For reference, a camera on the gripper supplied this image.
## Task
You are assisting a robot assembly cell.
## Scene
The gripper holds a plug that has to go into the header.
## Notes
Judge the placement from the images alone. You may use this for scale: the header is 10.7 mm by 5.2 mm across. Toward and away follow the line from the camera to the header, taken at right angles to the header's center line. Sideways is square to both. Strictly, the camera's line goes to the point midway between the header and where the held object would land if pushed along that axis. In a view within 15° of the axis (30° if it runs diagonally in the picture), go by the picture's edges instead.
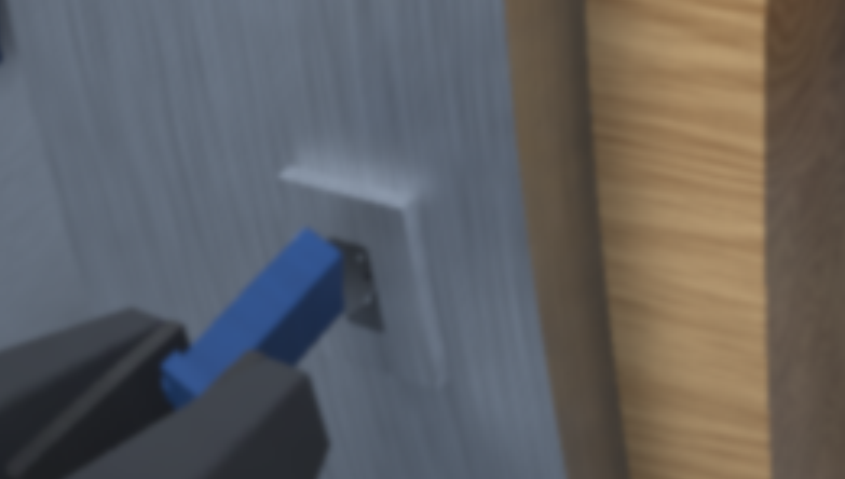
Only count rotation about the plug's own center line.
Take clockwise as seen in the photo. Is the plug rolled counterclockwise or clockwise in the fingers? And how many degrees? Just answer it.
clockwise, 22°
